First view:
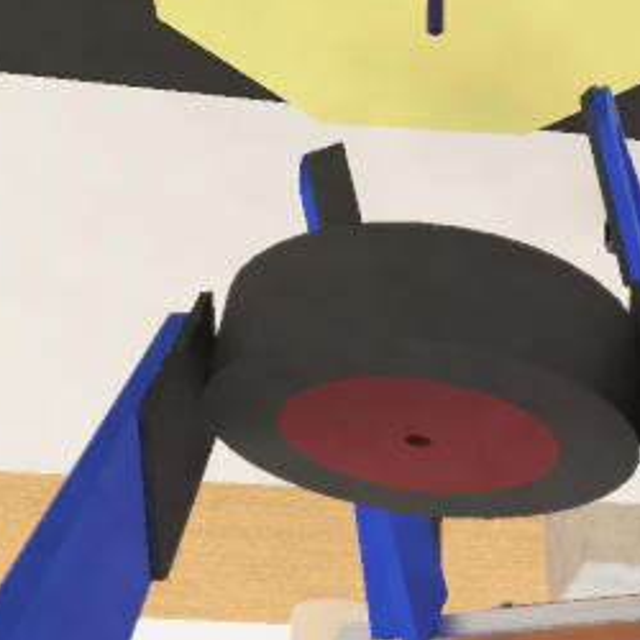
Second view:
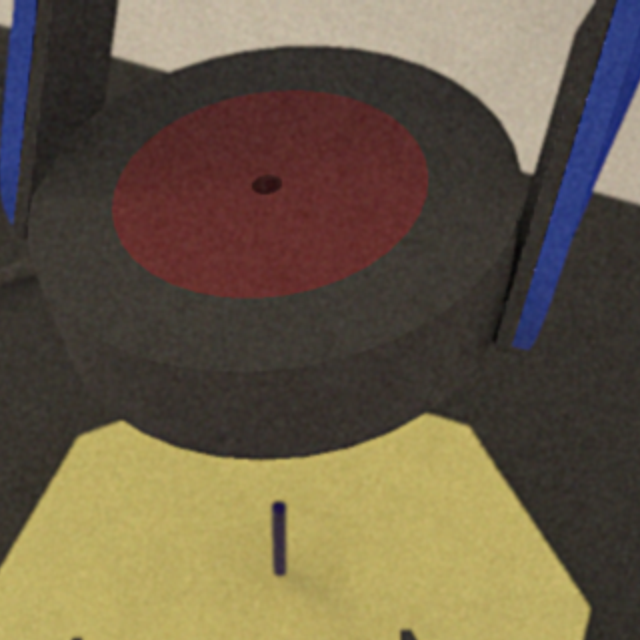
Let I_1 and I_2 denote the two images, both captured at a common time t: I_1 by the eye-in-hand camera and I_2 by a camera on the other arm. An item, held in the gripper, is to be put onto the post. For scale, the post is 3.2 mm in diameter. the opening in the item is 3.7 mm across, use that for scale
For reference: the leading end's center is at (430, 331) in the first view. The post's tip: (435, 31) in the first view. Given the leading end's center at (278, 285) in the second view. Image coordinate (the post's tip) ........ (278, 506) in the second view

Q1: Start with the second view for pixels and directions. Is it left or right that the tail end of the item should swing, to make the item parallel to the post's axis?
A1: right
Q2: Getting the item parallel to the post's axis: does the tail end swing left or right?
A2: right
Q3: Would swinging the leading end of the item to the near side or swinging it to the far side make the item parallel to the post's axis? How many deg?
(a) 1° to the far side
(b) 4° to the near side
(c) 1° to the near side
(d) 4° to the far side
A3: d
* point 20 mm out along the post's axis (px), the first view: (433, 123)
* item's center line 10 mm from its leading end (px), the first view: (422, 396)
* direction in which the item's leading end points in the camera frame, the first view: [0.12, -0.77, 0.63]
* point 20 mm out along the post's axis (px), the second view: (277, 448)
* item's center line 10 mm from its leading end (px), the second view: (271, 226)
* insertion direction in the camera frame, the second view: [0.05, 0.51, 0.86]
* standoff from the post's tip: 58.1 mm
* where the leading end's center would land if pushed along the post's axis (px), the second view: (281, 500)
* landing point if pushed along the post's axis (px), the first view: (435, 25)
